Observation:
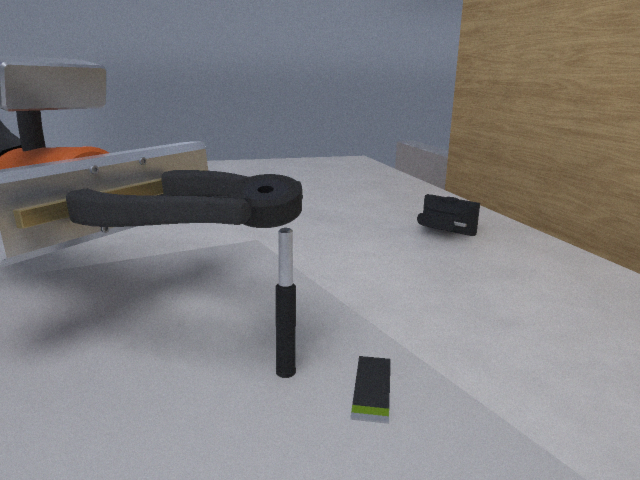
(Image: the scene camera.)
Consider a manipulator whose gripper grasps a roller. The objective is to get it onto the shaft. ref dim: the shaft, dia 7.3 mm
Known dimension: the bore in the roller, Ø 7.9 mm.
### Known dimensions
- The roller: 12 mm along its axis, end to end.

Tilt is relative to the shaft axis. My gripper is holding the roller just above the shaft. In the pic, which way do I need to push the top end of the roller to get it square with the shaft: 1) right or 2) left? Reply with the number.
1
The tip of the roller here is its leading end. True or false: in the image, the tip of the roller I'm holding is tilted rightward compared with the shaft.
True
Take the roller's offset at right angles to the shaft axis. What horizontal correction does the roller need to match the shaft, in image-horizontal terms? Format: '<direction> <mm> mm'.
right 9 mm
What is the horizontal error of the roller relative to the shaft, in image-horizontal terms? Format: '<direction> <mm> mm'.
left 9 mm
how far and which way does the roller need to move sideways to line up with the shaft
9 mm right
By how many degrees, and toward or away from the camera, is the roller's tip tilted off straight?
14 degrees, away from the camera.
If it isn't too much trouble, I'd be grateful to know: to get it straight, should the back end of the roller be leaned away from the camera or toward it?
Away
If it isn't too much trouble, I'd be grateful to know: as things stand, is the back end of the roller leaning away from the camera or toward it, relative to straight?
Toward
